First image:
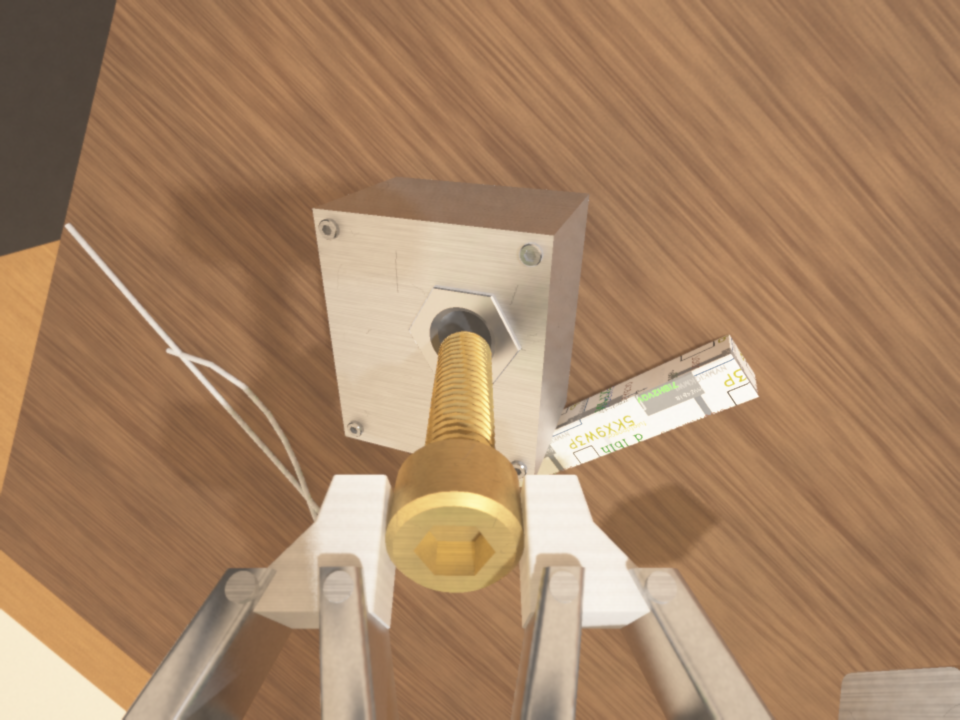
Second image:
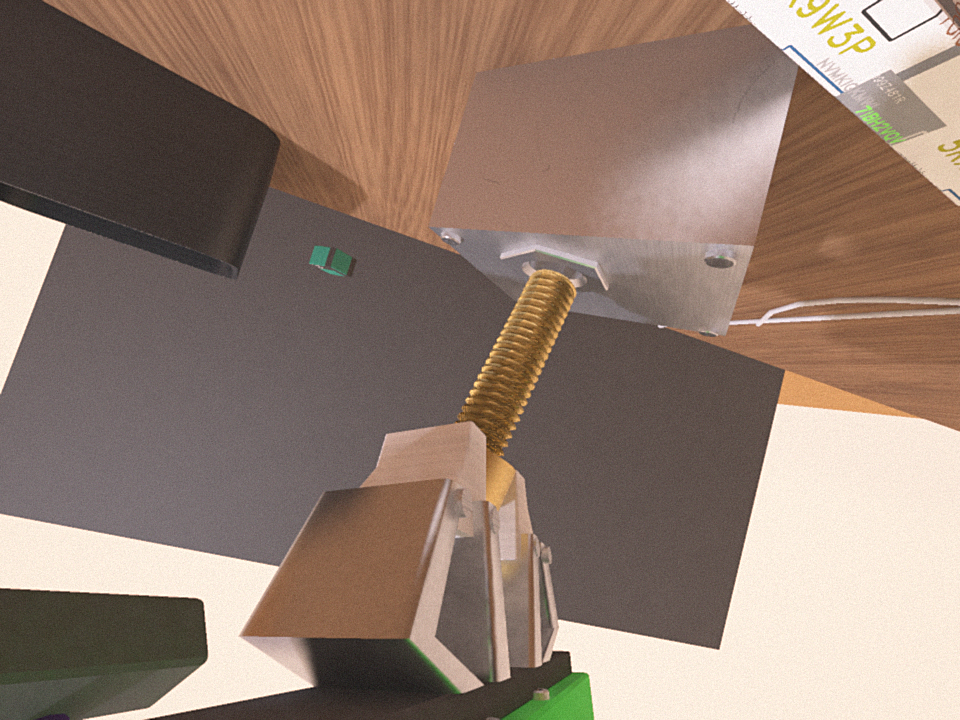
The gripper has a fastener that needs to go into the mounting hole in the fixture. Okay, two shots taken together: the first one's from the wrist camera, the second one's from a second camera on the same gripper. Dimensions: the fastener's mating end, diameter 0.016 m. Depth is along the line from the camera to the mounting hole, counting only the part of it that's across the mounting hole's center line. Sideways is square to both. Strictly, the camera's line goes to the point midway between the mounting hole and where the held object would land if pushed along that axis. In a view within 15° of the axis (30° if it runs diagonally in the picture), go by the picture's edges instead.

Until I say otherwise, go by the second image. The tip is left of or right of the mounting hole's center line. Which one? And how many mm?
right, 0.8 mm

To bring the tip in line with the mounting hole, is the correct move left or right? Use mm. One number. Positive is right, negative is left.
-0.8

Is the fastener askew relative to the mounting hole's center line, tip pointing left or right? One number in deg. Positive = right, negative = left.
9

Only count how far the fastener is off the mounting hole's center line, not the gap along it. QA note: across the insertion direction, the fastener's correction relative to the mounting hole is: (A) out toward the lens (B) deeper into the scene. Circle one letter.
B

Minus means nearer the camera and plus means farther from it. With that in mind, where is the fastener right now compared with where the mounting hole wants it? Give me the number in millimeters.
-3.3 mm

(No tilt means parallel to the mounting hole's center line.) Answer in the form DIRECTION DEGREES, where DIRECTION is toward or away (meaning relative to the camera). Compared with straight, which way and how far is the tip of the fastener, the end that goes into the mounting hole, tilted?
away 18
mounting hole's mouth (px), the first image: [461, 340]
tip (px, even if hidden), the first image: [464, 354]
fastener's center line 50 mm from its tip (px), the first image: [459, 465]
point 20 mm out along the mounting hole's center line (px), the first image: [434, 371]
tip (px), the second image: [553, 285]
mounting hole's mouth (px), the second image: [553, 274]
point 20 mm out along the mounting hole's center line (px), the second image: [536, 333]
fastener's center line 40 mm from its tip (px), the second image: [499, 395]
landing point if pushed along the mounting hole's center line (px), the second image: [557, 272]
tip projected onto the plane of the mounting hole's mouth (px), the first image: [470, 347]
